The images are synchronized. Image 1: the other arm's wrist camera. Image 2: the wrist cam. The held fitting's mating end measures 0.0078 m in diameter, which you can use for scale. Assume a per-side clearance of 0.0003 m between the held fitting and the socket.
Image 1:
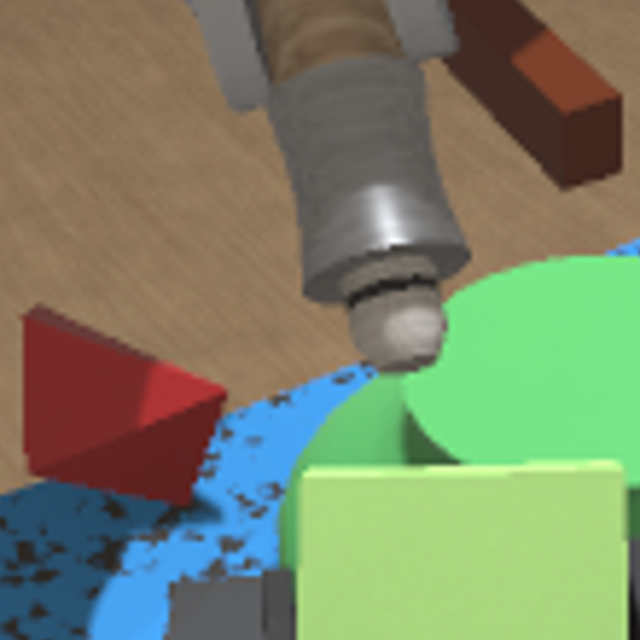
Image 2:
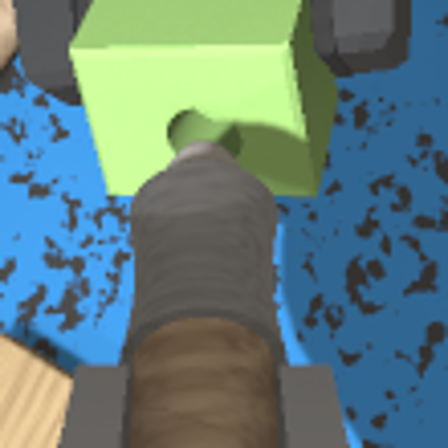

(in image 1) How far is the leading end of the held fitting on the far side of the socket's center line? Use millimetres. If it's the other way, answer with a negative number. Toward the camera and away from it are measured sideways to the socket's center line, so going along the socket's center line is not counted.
-5.4

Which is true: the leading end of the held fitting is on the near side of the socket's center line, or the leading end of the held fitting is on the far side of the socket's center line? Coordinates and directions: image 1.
Near side

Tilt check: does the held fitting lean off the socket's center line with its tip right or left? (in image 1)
Right

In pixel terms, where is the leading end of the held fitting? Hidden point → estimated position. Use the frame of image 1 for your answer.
[408, 365]

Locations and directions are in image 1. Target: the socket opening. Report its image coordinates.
[446, 489]

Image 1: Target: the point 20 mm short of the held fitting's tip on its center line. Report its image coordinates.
[358, 151]

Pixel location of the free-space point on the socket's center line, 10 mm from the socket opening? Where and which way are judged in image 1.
[446, 376]

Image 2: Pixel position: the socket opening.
[203, 138]

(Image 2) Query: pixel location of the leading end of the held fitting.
[203, 158]

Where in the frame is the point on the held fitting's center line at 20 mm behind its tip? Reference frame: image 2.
[203, 314]

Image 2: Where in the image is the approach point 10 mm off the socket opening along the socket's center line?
[182, 201]

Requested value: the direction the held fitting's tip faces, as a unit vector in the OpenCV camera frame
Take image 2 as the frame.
[0.00, -0.50, 0.87]

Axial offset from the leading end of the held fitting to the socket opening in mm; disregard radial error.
9.7 mm

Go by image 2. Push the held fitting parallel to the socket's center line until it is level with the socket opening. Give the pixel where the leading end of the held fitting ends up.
[223, 98]

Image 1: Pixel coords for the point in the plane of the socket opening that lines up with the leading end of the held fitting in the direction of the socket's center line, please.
[407, 479]

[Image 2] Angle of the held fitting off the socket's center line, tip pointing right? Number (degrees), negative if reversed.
-12

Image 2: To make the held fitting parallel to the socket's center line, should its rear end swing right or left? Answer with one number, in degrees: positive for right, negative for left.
-12
